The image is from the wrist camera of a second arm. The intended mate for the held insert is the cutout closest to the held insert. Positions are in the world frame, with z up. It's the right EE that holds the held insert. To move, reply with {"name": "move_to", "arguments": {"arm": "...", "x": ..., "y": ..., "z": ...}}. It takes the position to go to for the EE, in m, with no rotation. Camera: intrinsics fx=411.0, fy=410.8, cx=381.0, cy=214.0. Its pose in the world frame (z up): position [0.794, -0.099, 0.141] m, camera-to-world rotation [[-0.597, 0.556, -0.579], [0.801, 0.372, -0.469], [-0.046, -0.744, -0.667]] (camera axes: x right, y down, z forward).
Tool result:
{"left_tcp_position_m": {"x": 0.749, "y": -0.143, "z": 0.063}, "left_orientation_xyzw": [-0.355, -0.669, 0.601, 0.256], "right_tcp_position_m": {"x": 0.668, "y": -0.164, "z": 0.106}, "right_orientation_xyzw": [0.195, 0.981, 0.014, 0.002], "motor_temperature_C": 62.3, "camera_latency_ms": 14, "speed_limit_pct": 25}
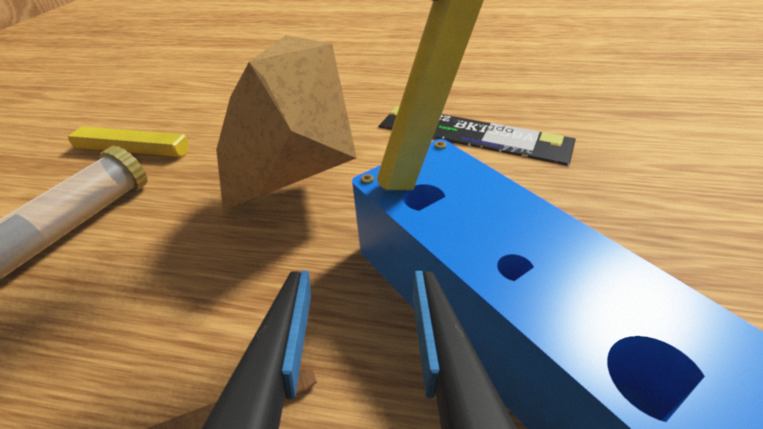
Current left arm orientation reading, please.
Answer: [-0.355, -0.669, 0.601, 0.256]
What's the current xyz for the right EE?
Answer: {"x": 0.668, "y": -0.164, "z": 0.106}
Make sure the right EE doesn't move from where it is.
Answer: {"name": "move_to", "arguments": {"arm": "right", "x": 0.668, "y": -0.164, "z": 0.106}}
